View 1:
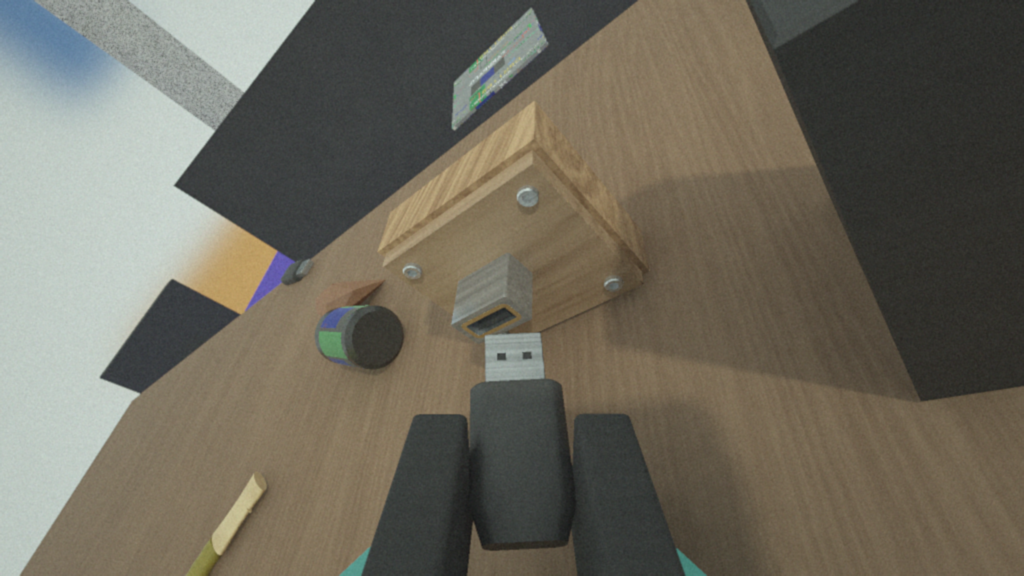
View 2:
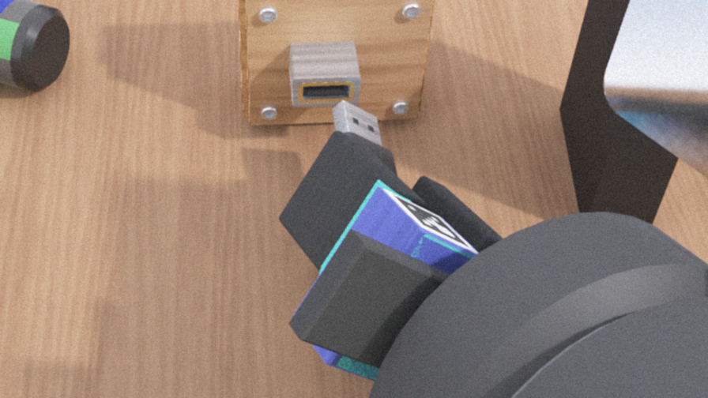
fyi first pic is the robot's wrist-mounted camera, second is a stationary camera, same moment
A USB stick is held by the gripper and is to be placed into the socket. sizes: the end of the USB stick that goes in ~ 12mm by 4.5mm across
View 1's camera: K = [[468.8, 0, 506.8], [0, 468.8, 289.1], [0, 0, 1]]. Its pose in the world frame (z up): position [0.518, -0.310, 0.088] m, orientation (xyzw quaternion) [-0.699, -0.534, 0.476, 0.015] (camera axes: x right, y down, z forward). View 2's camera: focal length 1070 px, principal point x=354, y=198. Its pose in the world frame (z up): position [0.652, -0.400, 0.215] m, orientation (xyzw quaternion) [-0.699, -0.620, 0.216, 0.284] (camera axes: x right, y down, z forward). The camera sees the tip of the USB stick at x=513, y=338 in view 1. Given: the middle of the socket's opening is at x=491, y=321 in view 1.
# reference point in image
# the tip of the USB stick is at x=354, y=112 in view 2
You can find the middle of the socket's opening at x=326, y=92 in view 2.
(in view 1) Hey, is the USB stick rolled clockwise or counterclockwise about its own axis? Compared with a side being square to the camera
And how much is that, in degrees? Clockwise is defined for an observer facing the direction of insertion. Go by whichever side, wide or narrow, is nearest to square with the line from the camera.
1 deg clockwise
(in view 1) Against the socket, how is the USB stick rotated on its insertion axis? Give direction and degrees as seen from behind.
Clockwise 39°
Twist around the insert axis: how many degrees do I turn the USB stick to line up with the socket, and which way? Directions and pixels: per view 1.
39°, counterclockwise
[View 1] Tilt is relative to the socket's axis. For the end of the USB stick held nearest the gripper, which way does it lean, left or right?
right
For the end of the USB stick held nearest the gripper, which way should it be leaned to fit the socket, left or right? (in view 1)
left
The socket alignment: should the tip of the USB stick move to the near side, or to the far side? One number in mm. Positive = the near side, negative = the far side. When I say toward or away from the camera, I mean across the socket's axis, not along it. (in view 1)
-4
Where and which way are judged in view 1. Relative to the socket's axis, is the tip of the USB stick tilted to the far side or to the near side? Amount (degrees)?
2 deg to the near side
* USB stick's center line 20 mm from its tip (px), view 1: x=518, y=426
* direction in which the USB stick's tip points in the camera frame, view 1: [-0.04, -0.78, 0.63]
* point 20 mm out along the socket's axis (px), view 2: x=333, y=147
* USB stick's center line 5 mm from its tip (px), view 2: x=357, y=127
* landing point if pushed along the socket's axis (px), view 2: x=351, y=93
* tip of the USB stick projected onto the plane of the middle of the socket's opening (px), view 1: x=514, y=312
